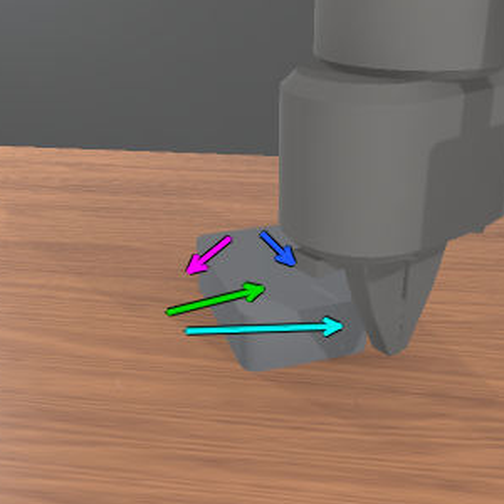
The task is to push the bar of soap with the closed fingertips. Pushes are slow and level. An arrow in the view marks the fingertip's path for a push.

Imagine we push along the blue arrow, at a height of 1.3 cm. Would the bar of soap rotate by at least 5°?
Yes
